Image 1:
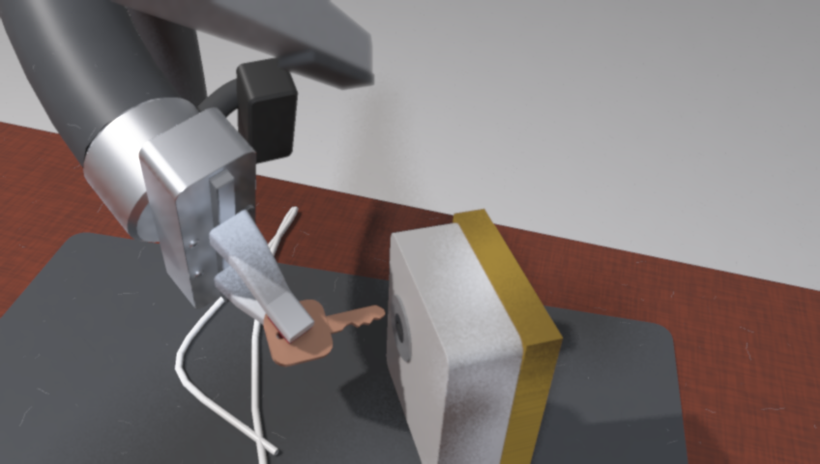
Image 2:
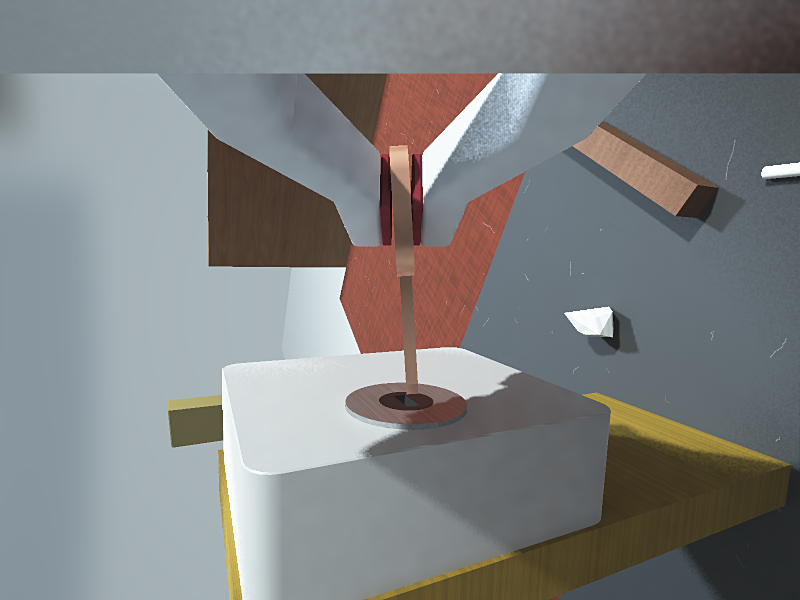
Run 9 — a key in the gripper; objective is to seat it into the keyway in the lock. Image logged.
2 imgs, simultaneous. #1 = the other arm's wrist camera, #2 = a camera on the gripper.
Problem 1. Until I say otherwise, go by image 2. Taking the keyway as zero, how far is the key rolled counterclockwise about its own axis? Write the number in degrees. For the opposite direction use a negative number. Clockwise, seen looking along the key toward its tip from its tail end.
-25
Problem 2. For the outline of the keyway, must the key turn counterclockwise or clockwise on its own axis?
counterclockwise
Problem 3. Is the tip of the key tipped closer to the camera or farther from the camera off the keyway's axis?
closer
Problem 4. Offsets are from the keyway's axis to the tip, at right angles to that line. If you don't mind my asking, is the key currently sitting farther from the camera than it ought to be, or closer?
closer
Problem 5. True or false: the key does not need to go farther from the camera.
False
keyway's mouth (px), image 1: x=399, y=328
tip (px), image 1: x=383, y=312
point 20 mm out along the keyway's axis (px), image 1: x=357, y=336
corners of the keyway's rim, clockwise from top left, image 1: x=396, y=318, x=402, y=332, x=401, y=337, x=396, y=323
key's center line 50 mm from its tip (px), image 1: x=277, y=337
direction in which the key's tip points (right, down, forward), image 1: [0.92, -0.17, 0.36]
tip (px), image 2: x=412, y=392
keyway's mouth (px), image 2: x=406, y=400
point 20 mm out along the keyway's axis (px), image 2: x=408, y=323
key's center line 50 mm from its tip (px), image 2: x=399, y=176
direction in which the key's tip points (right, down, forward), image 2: [0.06, 1.00, 0.06]
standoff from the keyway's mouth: 5.2 mm
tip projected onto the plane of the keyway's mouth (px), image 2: x=411, y=413
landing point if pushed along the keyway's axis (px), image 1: x=394, y=310
